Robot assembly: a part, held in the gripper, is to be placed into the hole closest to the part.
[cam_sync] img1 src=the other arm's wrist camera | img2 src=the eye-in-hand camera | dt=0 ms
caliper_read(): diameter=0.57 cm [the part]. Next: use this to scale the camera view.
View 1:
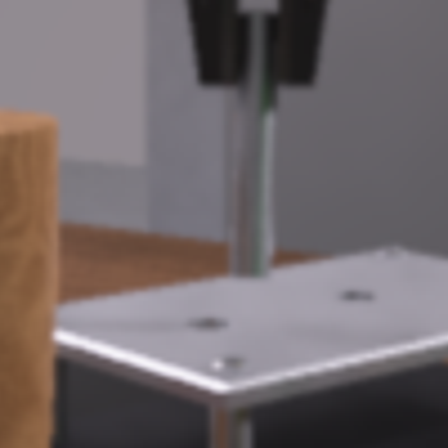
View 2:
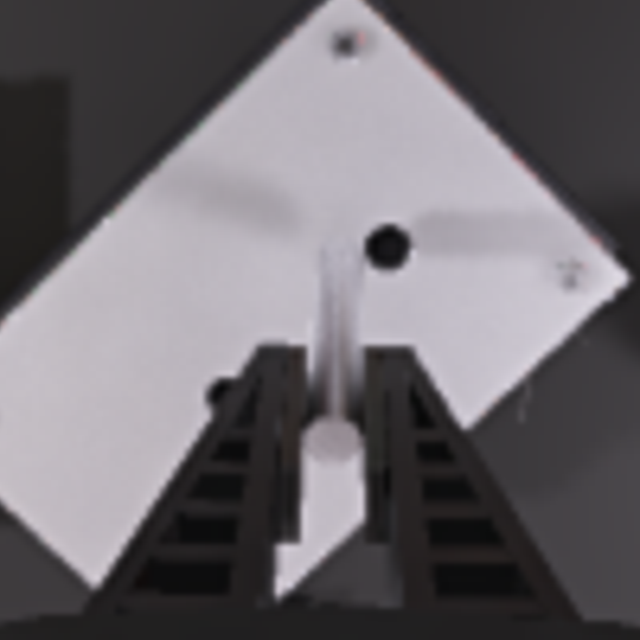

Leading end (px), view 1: [250, 279]
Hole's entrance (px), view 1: [207, 323]
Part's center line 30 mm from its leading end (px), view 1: [258, 66]
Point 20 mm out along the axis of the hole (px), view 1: [206, 181]
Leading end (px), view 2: [340, 259]
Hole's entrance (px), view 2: [388, 248]
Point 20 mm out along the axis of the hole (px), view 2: [393, 285]
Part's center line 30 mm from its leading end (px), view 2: [334, 398]
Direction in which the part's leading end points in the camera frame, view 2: [0.03, -0.44, 0.90]
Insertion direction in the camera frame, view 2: [0.01, -0.17, 0.99]
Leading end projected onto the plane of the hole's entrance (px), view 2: [340, 248]
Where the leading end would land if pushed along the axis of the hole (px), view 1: [250, 324]
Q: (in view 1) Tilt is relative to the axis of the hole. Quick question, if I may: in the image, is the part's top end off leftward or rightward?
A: It is off 2° rightward.
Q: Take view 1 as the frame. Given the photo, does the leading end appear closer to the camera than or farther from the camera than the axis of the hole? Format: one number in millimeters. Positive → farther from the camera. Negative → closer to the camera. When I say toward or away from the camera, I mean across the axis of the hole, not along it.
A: -0.5
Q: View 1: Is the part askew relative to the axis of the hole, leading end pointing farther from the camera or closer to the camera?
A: Closer
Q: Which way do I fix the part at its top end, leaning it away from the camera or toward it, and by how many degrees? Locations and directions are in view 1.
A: Toward the camera, 16°
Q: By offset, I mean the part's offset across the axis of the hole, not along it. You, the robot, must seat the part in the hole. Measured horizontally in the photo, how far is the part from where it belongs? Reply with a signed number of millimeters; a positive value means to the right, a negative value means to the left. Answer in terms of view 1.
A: +6.0 mm
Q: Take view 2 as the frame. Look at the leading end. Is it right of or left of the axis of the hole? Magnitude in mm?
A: Left, 6.0 mm
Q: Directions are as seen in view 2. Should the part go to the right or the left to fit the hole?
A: It should go to the right.
